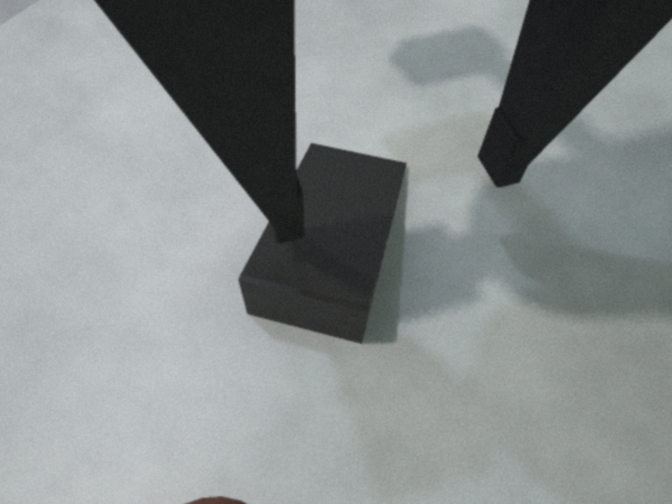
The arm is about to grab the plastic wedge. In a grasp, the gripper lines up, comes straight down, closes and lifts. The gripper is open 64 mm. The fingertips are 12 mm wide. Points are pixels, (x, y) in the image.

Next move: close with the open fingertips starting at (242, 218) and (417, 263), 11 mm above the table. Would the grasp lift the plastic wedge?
Yes.
